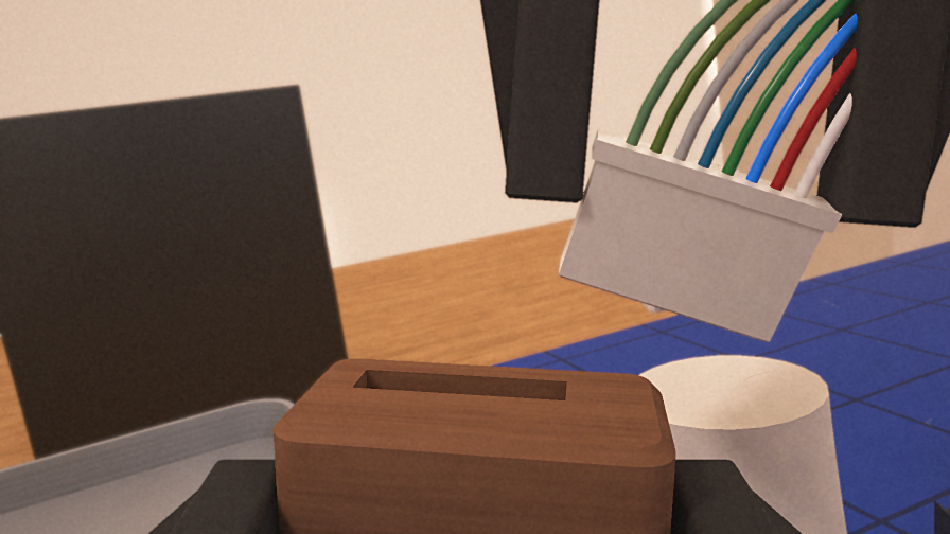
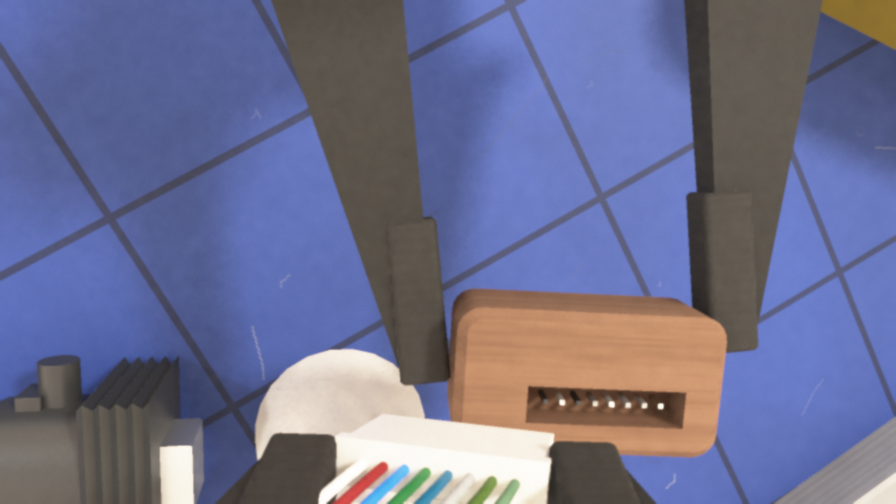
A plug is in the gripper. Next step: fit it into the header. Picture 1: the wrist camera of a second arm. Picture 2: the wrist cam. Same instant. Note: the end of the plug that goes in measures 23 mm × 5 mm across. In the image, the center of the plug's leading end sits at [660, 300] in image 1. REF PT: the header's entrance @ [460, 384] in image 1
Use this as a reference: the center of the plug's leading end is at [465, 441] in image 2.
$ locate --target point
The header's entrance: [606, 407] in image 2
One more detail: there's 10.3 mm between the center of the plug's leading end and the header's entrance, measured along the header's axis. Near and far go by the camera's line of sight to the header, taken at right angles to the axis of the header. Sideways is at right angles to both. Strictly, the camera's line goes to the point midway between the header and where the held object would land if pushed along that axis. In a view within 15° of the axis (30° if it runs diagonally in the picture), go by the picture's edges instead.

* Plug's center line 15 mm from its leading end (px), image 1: [714, 171]
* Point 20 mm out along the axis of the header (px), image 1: [461, 208]
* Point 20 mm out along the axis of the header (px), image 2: [650, 467]
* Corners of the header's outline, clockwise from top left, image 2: [528, 386], [686, 392], [682, 428], [525, 423]
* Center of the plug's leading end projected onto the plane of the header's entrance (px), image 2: [460, 413]
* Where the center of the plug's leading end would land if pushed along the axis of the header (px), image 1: [654, 390]
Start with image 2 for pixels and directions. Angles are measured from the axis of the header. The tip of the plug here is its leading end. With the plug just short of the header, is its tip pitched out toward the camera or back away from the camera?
Back away from the camera
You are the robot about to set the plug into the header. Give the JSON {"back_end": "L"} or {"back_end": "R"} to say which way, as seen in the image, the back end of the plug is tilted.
{"back_end": "L"}
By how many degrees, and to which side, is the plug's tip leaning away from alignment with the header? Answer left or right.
10 degrees, right
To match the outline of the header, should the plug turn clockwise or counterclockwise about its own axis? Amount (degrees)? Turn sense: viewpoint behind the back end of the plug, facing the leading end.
Clockwise, 1°
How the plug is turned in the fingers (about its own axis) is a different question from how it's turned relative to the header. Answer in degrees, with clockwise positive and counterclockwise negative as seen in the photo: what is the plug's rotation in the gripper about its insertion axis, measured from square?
+2°
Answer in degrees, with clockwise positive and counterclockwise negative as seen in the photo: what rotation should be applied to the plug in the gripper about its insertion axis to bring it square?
-2°
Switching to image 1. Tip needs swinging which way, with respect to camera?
Toward the camera.
